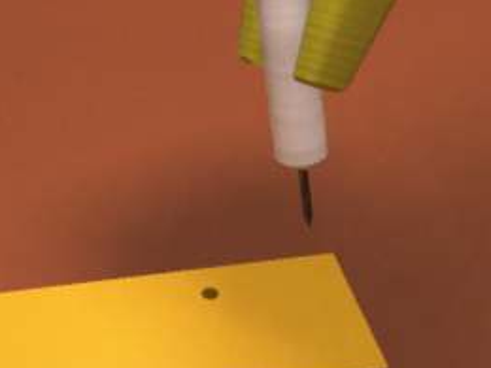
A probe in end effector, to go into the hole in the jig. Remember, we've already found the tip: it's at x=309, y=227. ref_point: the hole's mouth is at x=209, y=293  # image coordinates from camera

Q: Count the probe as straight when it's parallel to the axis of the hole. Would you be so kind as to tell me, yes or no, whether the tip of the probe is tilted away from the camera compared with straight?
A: No

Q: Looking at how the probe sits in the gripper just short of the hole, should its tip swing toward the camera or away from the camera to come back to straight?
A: Its tip should swing 8° away from the camera.

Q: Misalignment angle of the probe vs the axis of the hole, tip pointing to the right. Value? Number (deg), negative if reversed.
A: 8

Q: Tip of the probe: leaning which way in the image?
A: Right

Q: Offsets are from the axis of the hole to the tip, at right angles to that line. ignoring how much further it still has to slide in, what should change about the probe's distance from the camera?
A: make it closer

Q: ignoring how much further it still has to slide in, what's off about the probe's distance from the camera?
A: it's too far

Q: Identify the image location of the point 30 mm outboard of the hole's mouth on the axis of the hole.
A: x=210, y=178

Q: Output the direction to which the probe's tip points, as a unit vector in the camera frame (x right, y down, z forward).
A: [0.19, 0.91, 0.37]

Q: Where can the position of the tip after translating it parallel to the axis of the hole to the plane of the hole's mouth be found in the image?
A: x=306, y=274

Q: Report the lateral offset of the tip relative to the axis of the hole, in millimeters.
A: 21.4 mm
